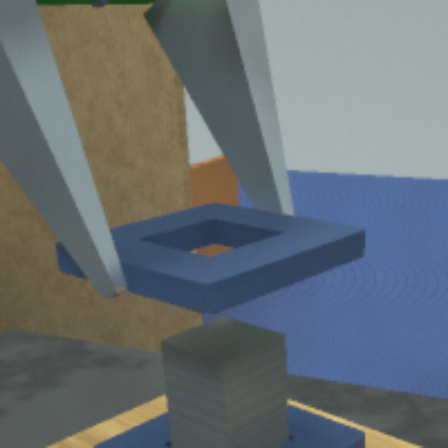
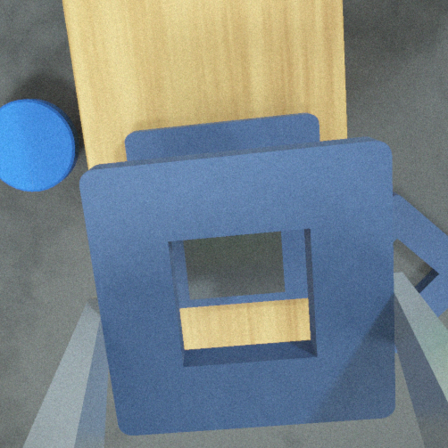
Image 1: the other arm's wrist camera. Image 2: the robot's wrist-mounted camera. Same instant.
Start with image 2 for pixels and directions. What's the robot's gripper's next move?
It's lined up and straight, so guide it straight on.
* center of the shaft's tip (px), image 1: (223,337)
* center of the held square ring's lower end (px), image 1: (213,263)
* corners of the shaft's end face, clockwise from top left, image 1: (160,340), (223,316), (285,334), (222,361)
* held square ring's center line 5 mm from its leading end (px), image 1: (212,243)
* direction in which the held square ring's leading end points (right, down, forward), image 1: [0.03, 0.89, 0.45]
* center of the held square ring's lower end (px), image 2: (241,286)
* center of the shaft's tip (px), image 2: (233,250)
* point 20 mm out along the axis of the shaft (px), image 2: (237,281)
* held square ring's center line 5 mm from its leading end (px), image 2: (243,296)
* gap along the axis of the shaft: 20.6 mm
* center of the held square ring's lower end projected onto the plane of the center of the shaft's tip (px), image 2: (236,254)
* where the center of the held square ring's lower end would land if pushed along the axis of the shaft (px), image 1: (218,337)

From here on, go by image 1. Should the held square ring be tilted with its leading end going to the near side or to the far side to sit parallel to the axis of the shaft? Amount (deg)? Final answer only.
0°
